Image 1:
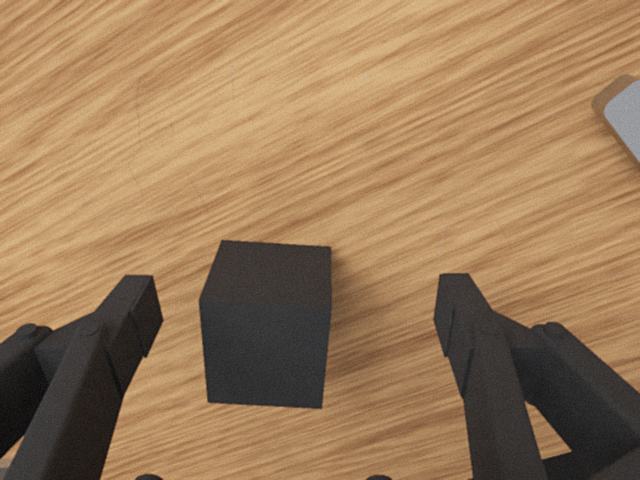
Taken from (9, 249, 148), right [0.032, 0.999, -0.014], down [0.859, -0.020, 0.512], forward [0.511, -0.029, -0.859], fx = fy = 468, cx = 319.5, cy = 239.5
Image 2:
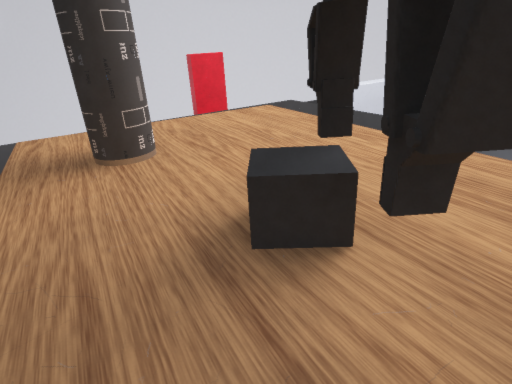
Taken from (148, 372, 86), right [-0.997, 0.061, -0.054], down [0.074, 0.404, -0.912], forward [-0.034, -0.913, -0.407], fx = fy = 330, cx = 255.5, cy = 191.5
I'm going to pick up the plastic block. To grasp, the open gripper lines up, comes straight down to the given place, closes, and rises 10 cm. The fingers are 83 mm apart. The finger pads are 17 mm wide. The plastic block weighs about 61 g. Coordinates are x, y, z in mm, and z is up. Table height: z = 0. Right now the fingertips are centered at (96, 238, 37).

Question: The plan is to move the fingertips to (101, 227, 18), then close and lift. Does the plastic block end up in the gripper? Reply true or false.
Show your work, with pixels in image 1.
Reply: Open fingertips: (149, 277) and (392, 276)
Their height above the table: 18 mm
Way in: clear.
The fingers overlap it by 18 mm from their tips.
Width at the pads: 41 mm
Once gripped, the pads press on it head-on.
Weight: about 61 g
Center of mass: (270, 322), 20 mm horizontally from the middle of where it's gripped
The pads can hold that.
Answer: true

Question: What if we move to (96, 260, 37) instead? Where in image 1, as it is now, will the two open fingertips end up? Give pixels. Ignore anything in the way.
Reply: (231, 296) and (510, 295)
